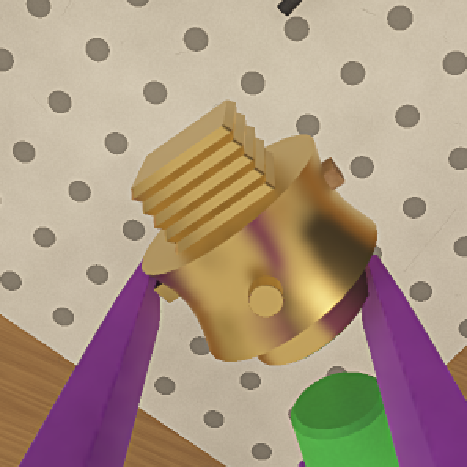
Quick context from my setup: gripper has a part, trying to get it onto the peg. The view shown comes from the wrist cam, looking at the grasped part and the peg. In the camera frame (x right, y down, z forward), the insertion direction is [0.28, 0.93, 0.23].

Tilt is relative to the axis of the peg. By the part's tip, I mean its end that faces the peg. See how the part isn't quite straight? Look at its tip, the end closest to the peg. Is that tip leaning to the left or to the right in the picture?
Right

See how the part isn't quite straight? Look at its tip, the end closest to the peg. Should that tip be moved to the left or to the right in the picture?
Left

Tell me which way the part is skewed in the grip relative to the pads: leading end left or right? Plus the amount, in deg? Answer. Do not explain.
35.5 deg right

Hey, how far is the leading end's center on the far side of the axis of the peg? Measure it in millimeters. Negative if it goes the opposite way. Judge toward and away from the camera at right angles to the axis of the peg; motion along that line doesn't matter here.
7.6

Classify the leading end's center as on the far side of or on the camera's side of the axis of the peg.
Far side
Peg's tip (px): (336, 399)
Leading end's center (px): (314, 312)
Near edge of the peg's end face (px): (345, 425)
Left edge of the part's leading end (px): (257, 353)
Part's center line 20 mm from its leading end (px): (256, 238)
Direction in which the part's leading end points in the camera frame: [0.57, 0.79, 0.22]
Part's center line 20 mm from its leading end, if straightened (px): (286, 224)
